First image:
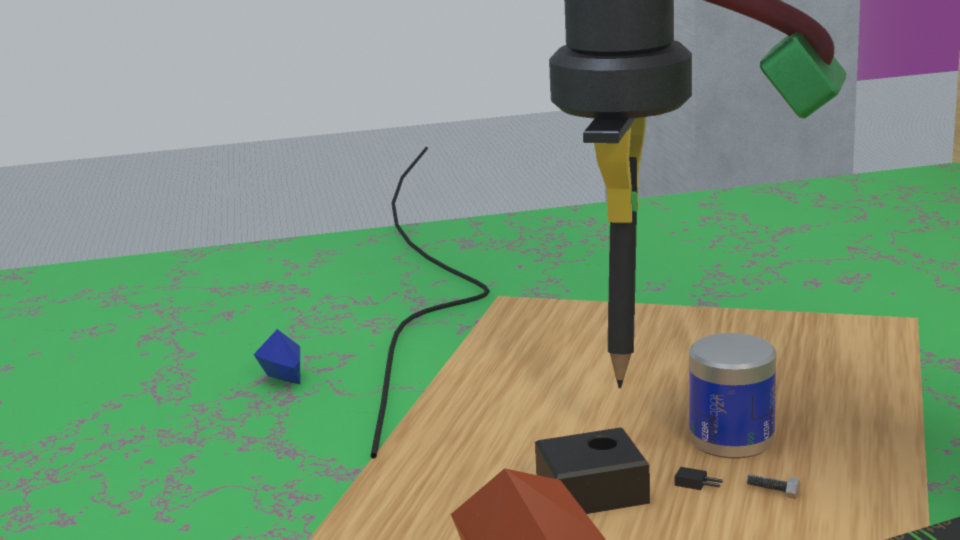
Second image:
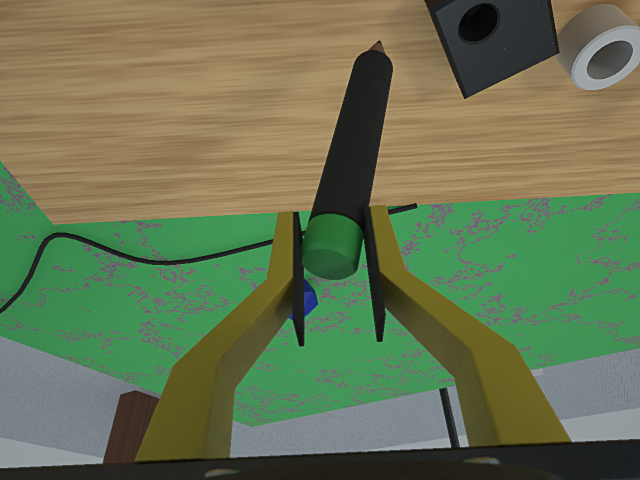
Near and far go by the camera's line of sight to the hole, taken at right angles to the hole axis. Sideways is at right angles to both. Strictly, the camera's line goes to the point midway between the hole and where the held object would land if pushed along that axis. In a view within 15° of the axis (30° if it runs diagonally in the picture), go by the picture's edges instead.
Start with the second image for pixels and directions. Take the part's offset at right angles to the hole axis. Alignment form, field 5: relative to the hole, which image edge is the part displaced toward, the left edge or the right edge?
Left edge
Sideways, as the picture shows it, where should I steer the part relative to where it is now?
Further right
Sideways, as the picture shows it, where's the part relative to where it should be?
Too far left
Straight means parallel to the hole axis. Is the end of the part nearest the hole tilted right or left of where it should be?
right
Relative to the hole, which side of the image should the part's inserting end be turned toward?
Left
